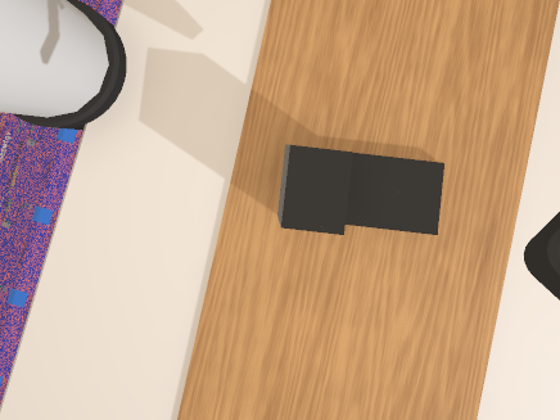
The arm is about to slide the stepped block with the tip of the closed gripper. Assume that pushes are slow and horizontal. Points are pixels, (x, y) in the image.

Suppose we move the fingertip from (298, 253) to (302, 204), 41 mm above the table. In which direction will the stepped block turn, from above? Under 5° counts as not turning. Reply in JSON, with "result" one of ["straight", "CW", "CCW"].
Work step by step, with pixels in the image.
In the image, it goes mostly up.
The center of mass is at (331, 187). Projected to the push's height, it's at (335, 190).
The push's line passes left of the center of mass.
Pushing up, left of the center of mass, turns it clockwise.
Answer: {"result": "CW"}
